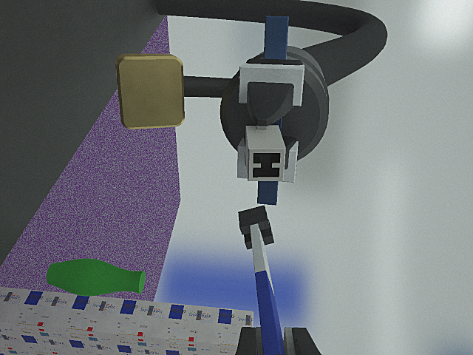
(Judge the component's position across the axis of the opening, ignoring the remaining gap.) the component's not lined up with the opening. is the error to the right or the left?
to the left
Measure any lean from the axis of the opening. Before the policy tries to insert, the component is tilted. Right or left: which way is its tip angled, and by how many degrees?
Left, 2 degrees
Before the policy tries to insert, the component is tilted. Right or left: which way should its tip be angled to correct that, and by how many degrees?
Right, 2 degrees
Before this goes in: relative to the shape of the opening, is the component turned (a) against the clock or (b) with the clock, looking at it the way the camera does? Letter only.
a
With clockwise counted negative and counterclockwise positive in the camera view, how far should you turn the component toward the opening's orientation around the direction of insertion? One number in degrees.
-16°
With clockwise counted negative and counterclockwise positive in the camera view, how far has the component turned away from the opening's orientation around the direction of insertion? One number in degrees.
+16°
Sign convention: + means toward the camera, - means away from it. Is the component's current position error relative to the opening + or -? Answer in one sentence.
The error is -.
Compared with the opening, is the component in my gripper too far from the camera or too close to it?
It's too far from the camera.
